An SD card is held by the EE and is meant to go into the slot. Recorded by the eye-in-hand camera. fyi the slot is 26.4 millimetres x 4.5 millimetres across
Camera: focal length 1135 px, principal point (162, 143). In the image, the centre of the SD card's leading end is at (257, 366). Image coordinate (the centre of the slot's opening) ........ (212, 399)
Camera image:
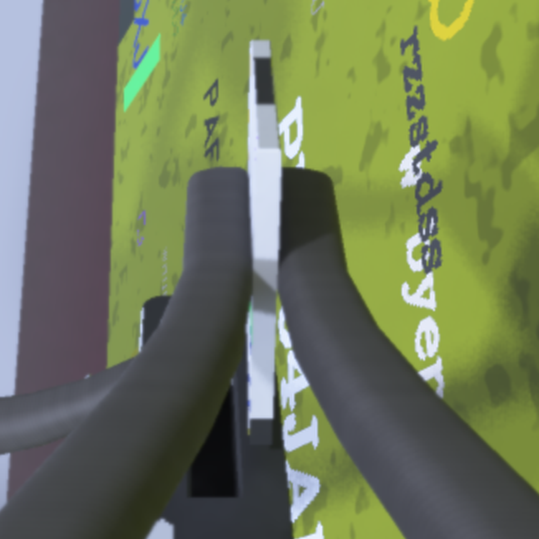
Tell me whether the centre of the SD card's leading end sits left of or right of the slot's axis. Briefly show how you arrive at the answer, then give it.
Leading end at (257, 366), slot at (212, 399)
Gap along the axis ≈ 1.9 mm
Pushed straight in, it lands at (256, 380)
Its miss has a component of 44.2 px right
Scale that way ≈ 9.58 px/mm
Offset = 44.2 / 9.58 = 4.6 mm
Answer: right
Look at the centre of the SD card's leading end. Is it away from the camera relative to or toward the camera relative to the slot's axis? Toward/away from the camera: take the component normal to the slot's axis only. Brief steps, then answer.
Leading end at (257, 366), slot at (212, 399)
Gap along the axis ≈ 1.9 mm
Pushed straight in, it lands at (256, 380)
Its miss has a component of 20.2 px away from the camera
Scale that way ≈ 6.34 px/mm
Offset = 20.2 / 6.34 = 3.2 mm
Answer: away
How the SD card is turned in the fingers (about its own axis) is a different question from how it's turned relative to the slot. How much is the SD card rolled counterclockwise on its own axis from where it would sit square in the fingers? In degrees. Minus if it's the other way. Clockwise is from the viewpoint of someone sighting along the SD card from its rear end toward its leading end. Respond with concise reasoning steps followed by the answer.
Across its leading end, its midline runs from (247, 366) to (267, 366)
Square in the fingers, that would run from (247, 366) to (267, 366)
So it's rolled about 0°
Answer: 0
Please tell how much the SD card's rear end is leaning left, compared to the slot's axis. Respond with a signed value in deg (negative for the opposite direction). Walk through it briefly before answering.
Leading end at (257, 366)
30 mm back along its center line: (263, 108)
If it were straight, that would be at (262, 110)
The difference has a component of 1.0 px right
At about 10.84 px/mm, that's 1.0 / 10.84 = 0.1 mm
Its rear end leans asin(0.1 / 30) = 0° that way
Answer: 0
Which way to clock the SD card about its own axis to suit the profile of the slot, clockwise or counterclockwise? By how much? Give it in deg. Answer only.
counterclockwise, 1°
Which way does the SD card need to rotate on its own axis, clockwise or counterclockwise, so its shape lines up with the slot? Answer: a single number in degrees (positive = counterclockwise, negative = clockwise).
+1
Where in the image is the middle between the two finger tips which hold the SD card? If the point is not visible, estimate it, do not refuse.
(259, 181)
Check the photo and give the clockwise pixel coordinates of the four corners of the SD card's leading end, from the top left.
(245, 299), (263, 299), (271, 446), (249, 445)
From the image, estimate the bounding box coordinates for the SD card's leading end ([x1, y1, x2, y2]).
[245, 299, 271, 446]
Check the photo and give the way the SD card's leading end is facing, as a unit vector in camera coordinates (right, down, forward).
[0.02, 0.89, 0.46]
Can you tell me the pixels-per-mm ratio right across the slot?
9.7
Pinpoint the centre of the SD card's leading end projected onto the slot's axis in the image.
(212, 385)
